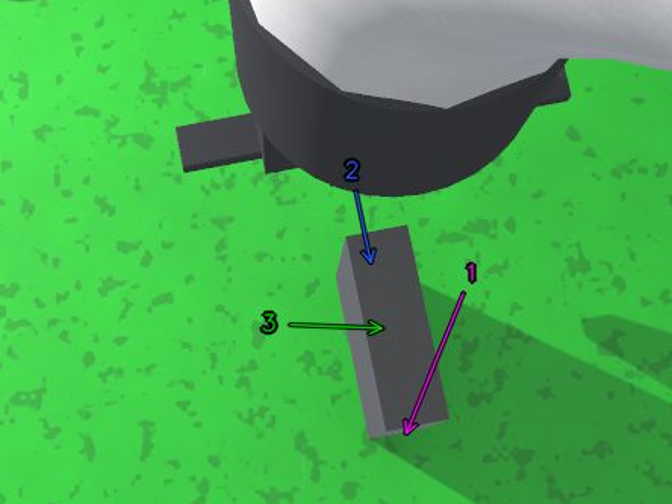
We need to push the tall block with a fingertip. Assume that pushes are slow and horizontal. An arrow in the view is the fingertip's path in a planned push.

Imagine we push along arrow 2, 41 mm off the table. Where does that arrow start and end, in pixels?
From [355, 191] to [370, 262]

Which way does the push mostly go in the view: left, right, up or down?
down

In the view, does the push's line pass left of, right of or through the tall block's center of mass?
Through it

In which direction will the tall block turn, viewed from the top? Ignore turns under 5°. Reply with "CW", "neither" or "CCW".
neither
